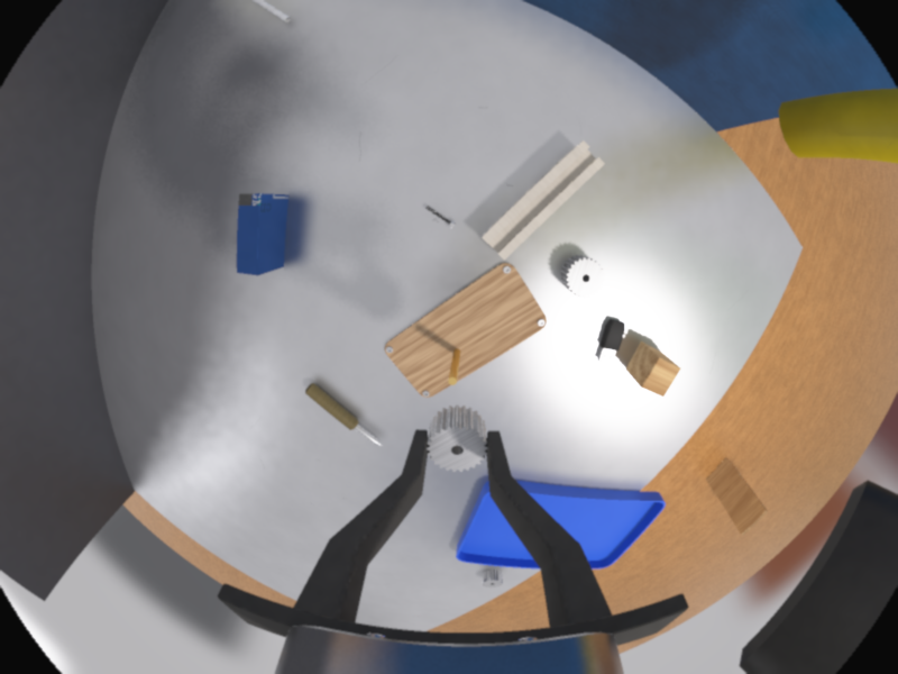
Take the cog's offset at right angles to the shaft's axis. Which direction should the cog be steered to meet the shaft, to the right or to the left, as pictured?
It should be steered to the left.

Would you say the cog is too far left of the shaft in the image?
No

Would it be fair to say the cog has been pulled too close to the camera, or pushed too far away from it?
pushed
